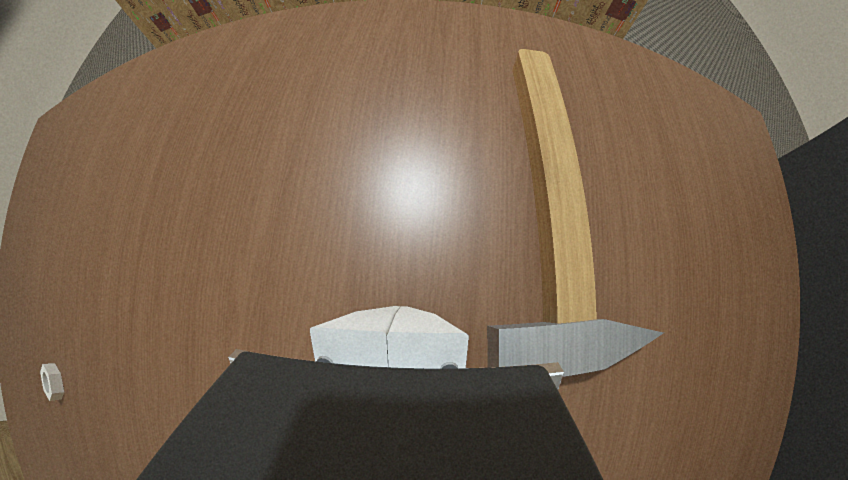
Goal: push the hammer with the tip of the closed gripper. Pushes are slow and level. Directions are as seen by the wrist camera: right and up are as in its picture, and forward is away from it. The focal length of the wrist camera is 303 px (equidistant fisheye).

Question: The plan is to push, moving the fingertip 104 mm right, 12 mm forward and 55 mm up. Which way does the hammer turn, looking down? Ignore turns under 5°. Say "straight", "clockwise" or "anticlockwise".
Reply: clockwise

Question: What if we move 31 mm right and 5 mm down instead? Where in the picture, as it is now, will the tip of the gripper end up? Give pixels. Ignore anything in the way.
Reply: (472, 330)

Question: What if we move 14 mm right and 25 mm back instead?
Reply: (435, 337)
